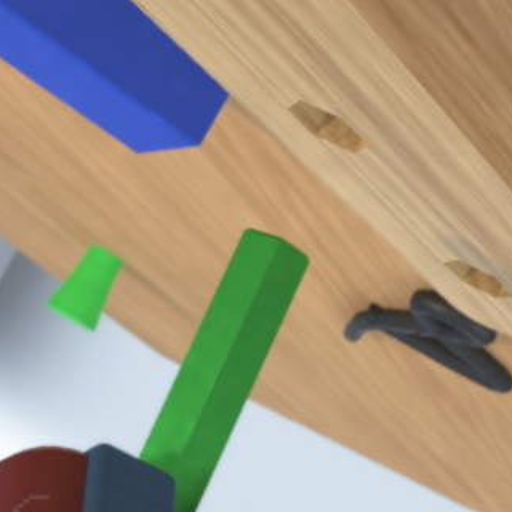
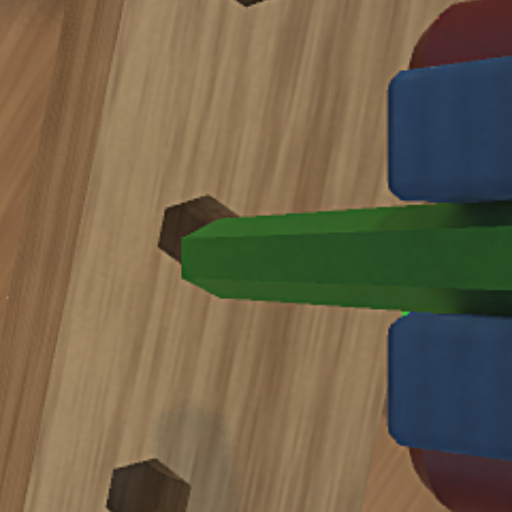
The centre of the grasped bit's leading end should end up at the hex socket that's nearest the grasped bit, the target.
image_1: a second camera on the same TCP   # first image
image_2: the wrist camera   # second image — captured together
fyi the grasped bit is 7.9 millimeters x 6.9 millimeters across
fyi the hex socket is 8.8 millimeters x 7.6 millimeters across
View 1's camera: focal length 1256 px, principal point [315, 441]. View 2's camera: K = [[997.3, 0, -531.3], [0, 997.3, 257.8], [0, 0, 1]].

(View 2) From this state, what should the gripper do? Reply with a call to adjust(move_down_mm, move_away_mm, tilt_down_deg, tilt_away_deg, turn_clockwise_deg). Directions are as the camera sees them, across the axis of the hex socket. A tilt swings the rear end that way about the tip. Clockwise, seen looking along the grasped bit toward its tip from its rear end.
adjust(-2.8, 3.1, -3, -5, 11)
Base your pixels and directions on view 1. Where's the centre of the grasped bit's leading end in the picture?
[276, 246]
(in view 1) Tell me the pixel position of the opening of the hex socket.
[327, 127]
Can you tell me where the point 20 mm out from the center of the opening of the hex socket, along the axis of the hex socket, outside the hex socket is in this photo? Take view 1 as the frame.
[223, 310]
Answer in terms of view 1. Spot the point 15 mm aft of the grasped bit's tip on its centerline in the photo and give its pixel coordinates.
[212, 385]
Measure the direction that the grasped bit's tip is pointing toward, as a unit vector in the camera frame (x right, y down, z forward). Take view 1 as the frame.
[0.40, -0.90, 0.14]
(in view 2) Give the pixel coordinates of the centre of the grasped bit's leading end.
[216, 258]
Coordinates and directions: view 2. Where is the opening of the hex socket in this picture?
[200, 233]
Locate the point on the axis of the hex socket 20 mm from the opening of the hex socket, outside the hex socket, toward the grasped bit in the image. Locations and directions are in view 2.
[292, 220]
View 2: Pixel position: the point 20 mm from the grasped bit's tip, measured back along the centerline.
[353, 258]
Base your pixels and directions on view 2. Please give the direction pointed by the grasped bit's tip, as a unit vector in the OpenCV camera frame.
[0.19, 0.00, 0.98]
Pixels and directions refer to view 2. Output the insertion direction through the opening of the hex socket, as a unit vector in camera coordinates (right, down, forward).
[0.28, 0.04, 0.96]
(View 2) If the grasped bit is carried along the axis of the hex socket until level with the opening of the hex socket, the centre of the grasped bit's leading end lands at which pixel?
[172, 261]
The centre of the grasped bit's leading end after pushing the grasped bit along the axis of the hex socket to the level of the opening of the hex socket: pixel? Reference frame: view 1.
[333, 145]
